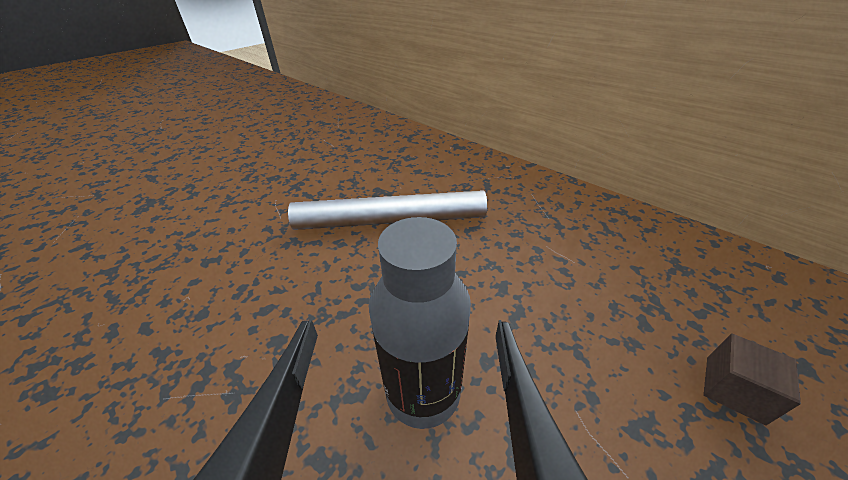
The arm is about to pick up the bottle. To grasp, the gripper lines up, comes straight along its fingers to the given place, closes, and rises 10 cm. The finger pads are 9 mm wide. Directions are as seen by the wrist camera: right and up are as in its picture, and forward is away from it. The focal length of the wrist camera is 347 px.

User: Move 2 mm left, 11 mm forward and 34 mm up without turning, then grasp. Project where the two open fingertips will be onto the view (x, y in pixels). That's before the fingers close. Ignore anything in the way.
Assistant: (318, 227) and (485, 227)

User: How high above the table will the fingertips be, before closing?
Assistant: 114 mm

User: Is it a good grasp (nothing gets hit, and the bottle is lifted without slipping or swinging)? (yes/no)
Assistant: yes

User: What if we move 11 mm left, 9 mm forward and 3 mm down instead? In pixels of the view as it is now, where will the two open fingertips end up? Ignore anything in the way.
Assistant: (292, 330) and (461, 331)

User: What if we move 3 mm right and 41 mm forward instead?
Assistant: (350, 304) and (485, 304)

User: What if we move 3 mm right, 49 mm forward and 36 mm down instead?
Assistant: (353, 377) and (482, 378)
